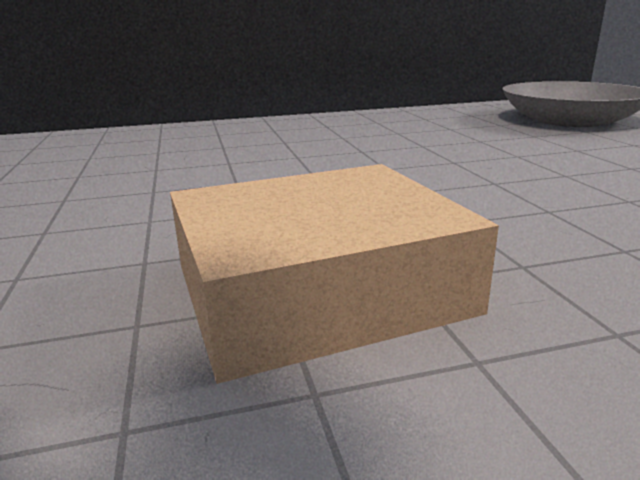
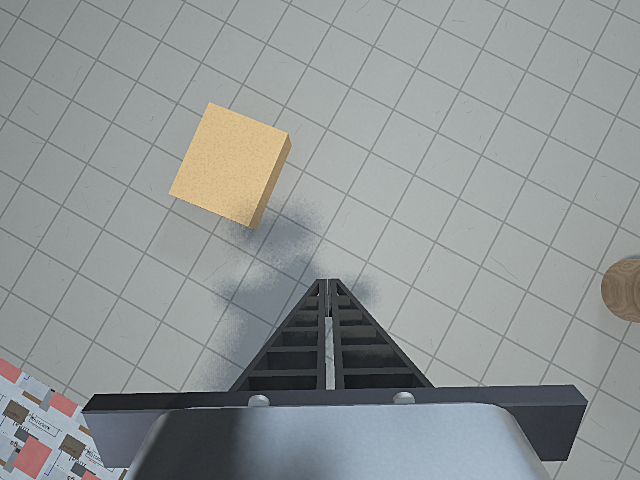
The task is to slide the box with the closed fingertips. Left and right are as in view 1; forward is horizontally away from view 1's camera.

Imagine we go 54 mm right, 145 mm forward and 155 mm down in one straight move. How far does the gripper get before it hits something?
About 206 mm
